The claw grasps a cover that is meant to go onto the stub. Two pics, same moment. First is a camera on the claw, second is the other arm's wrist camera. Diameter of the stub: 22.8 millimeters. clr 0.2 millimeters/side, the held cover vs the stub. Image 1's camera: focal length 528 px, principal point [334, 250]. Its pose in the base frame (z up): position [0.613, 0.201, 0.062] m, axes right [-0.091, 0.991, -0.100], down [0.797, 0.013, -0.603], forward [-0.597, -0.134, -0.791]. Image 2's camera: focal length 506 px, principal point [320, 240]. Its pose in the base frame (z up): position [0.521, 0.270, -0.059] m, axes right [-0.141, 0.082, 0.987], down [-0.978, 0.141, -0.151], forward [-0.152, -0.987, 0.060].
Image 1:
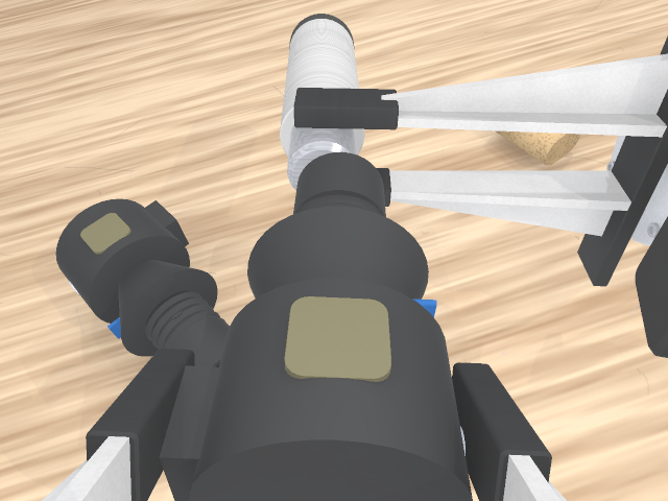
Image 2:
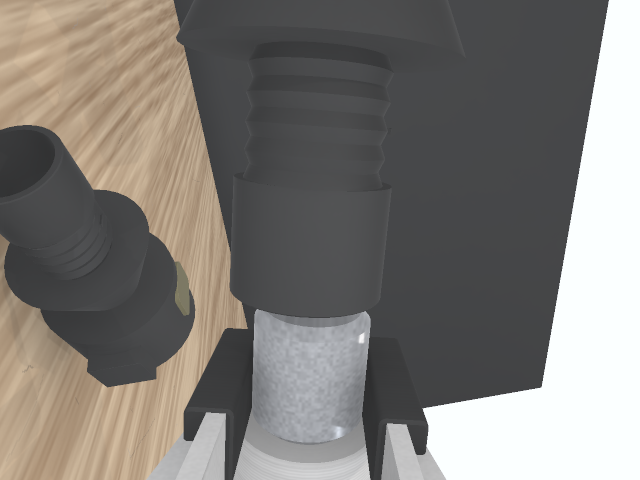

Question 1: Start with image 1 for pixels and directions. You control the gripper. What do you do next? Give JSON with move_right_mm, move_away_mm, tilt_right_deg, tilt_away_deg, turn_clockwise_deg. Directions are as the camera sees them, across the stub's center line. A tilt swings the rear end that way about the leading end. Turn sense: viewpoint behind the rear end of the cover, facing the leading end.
{"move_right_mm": -5.5, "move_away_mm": -1.8, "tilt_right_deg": 3, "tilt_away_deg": 1, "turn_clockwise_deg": 0}
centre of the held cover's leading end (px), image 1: [340, 189]
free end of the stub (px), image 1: [322, 175]
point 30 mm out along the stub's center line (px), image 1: [322, 235]
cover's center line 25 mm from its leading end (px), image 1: [338, 240]
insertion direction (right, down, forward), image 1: [-0.02, -0.66, 0.75]
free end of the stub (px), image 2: [313, 306]
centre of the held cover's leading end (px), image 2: [305, 290]
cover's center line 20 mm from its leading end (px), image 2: [313, 181]
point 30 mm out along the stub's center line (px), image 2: [323, 152]
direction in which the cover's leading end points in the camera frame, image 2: [-0.07, 0.97, 0.22]
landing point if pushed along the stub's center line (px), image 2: [303, 317]
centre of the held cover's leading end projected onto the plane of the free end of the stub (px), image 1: [339, 179]

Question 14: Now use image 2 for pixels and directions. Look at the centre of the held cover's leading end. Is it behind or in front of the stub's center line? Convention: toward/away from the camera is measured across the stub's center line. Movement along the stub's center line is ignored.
in front

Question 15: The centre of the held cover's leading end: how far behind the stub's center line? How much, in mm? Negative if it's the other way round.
-5.6

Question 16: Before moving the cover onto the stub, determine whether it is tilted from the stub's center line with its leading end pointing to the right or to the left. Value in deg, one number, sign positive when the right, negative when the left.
-1

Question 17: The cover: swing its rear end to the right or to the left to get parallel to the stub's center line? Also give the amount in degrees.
1° left

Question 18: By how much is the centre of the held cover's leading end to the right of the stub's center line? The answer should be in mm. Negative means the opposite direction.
-1.7
